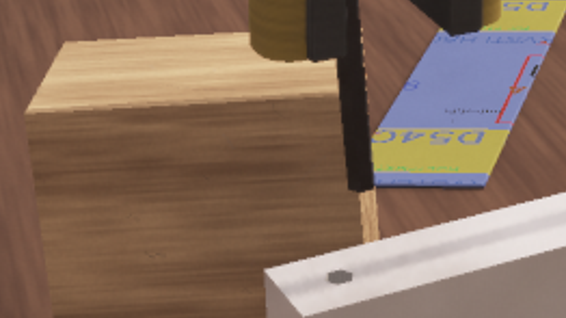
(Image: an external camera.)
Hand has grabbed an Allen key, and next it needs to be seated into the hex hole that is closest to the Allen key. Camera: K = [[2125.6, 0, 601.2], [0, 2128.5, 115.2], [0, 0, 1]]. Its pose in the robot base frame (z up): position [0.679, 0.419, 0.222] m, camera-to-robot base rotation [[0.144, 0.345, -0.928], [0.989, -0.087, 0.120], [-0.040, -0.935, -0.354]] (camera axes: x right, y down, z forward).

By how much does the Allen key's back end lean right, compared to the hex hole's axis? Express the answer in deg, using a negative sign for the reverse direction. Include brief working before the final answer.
Tip at (361, 187)
20 mm back along its center line: (349, 56)
If it were straight, that would be at (356, 57)
The difference has a component of 7.4 px left
At about 7.42 px/mm, that's 7.4 / 7.42 = 1.0 mm
Its back end leans asin(1.0 / 20) = 3° that way, so its tip points right
Answer: -3

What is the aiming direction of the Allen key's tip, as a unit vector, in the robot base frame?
[-0.09, 0.01, -1.00]

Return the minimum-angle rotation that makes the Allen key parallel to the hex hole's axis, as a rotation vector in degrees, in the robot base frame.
[-3, 1, 0]

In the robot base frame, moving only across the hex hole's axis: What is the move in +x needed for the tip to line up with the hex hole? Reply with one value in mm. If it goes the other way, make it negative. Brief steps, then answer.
Move right ≈ -3.7 mm, along [0.02, 1.00, -0.04]
Move away from the camera ≈ 1.1 mm, along [-0.99, 0.02, 0.10]
x: -3.7 × 0.02 + 1.1 × -0.99 = -1.2 mm
Answer: -1.2

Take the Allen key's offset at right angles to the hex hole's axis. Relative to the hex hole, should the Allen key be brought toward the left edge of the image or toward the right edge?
It should be brought toward the left edge.

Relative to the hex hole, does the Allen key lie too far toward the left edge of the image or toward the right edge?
It lies too far toward the right edge.

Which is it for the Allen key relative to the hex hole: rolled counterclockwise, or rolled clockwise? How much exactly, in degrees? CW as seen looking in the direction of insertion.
Unclear from this view: somewhere between 4° clockwise and 31° counterclockwise. A closer look or another angle would help.

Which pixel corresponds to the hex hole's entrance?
(339, 277)

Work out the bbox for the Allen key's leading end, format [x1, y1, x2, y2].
[348, 180, 374, 193]

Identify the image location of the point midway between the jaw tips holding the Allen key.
(377, 28)

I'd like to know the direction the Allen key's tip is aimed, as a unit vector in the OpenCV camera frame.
[0.03, 0.90, 0.43]

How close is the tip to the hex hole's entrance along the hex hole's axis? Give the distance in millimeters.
15.0 mm

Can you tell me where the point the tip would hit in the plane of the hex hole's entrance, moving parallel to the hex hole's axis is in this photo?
(365, 279)

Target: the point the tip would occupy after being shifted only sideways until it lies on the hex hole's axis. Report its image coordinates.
(335, 184)
